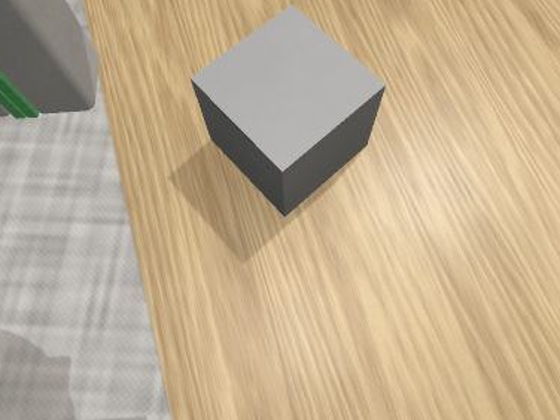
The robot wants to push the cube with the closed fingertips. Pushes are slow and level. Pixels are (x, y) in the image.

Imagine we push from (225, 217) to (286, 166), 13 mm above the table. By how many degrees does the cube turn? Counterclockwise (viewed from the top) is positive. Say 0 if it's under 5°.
35
